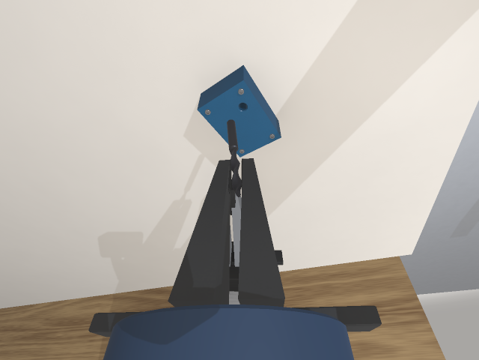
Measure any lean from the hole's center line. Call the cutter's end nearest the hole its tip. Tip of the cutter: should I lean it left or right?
Right.
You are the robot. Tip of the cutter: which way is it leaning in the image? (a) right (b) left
b
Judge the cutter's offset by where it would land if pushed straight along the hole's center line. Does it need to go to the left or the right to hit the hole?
right
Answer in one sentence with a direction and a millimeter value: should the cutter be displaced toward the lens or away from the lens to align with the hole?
It should be displaced 5.3 mm toward the lens.
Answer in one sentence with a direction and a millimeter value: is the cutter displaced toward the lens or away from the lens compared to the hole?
It is displaced 5.3 mm away from the lens.
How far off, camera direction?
5.3 mm too far from the camera.
